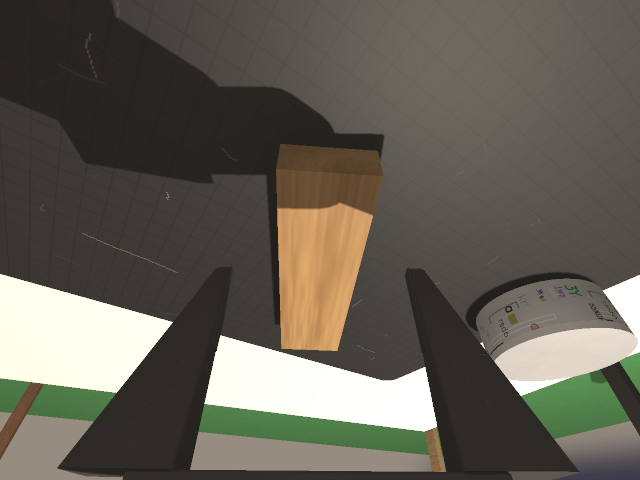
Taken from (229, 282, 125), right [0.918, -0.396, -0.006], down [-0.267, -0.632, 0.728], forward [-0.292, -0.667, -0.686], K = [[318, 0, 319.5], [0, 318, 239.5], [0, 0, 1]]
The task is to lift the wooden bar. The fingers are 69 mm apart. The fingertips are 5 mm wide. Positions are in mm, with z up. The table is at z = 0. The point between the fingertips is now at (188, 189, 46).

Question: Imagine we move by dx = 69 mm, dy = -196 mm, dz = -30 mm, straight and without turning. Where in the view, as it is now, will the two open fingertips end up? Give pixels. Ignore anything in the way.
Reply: (451, 357) and (536, 358)

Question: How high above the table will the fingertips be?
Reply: 17 mm

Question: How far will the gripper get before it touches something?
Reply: About 121 mm
